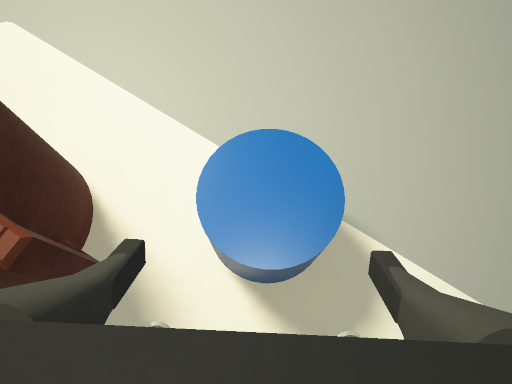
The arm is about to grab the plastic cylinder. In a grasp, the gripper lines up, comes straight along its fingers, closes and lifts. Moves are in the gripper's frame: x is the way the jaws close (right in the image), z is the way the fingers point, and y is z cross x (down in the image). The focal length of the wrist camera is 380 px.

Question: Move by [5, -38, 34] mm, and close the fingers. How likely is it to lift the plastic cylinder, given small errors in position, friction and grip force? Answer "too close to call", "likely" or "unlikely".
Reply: unlikely

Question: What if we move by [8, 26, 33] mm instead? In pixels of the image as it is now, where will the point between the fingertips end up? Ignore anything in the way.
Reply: [273, 278]

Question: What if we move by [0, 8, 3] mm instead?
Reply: [256, 273]

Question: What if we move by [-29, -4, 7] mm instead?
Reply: [182, 235]

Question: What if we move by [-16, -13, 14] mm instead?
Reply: [219, 209]
